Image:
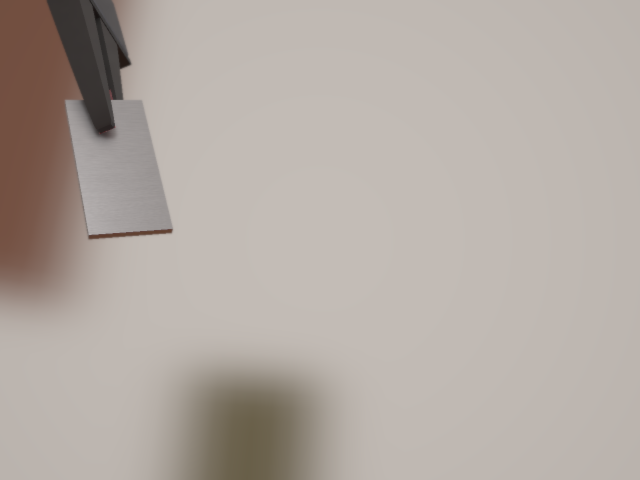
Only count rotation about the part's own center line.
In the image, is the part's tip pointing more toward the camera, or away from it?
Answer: Toward

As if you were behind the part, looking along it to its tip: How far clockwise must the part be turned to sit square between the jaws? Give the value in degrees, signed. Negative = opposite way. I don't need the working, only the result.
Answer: 30

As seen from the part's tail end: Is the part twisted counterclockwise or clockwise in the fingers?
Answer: Counterclockwise

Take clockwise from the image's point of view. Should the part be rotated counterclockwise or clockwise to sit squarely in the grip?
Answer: Counterclockwise

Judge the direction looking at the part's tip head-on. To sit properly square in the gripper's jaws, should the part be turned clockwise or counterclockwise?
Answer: Counterclockwise
